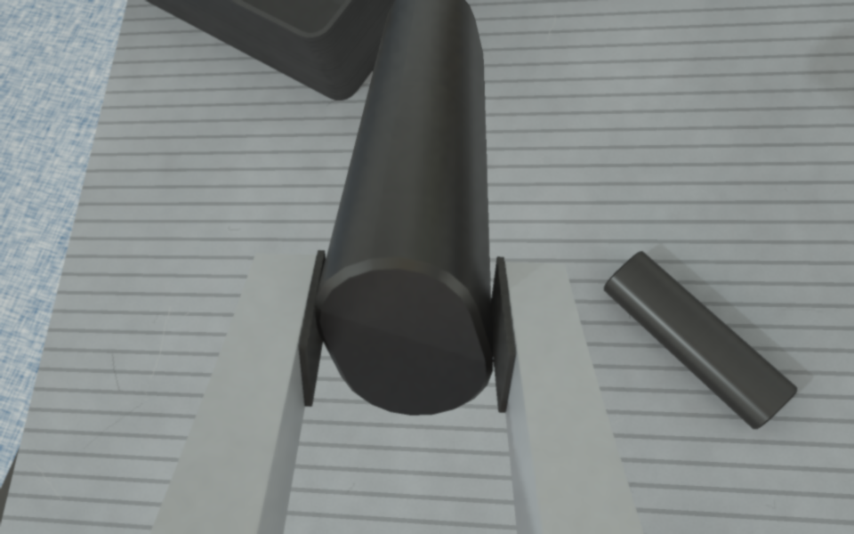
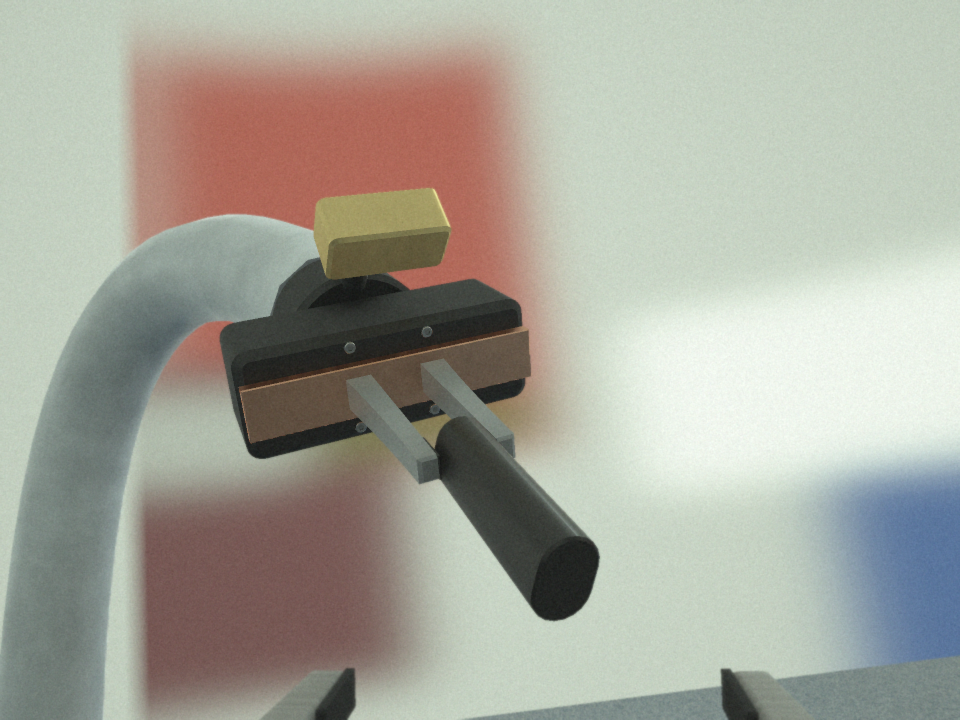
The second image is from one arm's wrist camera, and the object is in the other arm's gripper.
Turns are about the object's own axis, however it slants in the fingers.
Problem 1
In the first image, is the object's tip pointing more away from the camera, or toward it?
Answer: Away
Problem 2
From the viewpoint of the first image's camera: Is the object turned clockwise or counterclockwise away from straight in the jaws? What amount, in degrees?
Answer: Counterclockwise, 18°
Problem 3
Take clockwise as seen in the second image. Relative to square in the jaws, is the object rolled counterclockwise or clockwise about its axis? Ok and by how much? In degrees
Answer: Clockwise, 18°
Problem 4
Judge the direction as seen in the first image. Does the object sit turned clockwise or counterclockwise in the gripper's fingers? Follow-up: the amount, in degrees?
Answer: Counterclockwise, 18°
